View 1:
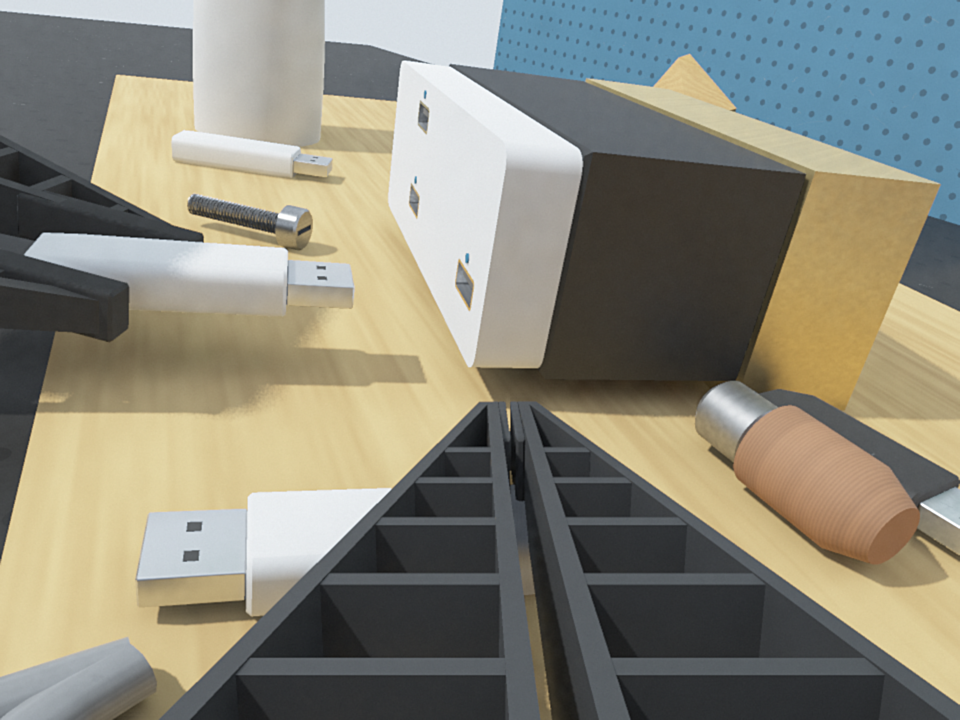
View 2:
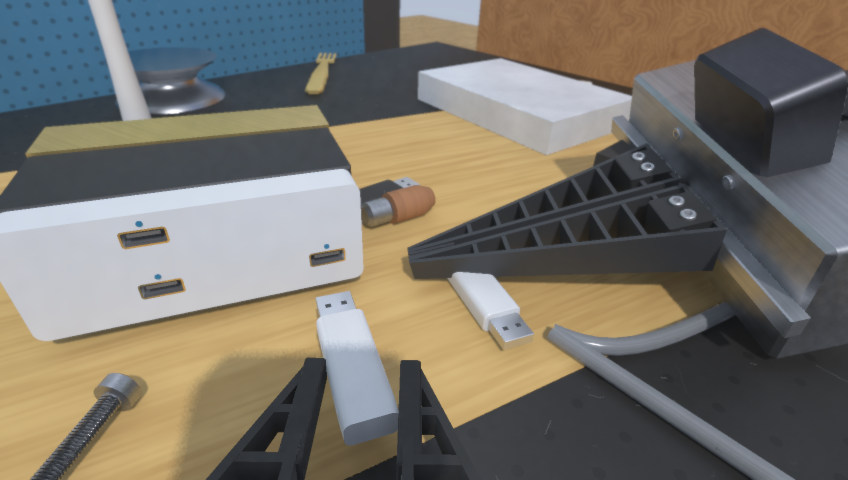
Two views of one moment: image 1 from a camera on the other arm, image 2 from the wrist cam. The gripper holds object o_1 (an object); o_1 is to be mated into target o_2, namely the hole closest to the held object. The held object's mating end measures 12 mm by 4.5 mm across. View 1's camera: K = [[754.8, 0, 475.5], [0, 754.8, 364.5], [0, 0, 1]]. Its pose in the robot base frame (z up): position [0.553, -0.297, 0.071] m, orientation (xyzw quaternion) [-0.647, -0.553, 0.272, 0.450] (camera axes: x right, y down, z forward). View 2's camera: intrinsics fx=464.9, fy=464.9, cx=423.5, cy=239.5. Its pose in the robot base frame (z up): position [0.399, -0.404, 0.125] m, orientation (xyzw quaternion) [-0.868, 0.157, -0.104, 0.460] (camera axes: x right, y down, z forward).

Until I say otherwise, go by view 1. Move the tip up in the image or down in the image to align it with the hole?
up
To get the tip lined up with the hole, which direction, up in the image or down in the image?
up
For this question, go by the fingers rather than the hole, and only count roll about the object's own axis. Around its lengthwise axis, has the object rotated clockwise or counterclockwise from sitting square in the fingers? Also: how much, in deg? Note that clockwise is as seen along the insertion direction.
counterclockwise, 1°
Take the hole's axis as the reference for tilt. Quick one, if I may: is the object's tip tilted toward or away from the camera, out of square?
Toward
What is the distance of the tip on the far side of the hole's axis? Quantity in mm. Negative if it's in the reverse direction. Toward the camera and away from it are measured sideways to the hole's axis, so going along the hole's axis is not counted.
3
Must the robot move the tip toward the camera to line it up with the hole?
yes
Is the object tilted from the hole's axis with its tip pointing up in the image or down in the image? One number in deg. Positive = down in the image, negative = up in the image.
1
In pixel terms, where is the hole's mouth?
[464, 284]
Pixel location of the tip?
[351, 285]
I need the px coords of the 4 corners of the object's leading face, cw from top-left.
[350, 263], [354, 286], [353, 309], [348, 284]
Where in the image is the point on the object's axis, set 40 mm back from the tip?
[122, 272]
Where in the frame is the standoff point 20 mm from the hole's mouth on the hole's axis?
[360, 279]
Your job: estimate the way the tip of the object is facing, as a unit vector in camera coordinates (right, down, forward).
[0.97, 0.03, 0.26]
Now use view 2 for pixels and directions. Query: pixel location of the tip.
[333, 298]
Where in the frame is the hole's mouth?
[327, 257]
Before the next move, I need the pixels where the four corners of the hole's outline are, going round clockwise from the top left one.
[310, 255], [343, 249], [344, 259], [311, 265]
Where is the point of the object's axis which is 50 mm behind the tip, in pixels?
[369, 417]
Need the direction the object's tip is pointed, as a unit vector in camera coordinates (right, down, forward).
[-0.34, -0.53, 0.78]
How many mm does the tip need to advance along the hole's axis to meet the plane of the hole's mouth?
21 mm
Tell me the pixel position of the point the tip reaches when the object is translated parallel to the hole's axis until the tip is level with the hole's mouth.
[321, 263]
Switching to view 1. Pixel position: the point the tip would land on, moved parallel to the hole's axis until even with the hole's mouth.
[459, 290]
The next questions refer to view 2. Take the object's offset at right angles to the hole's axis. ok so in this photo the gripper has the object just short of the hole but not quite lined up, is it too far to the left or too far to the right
too far to the left
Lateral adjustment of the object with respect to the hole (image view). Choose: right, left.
Right
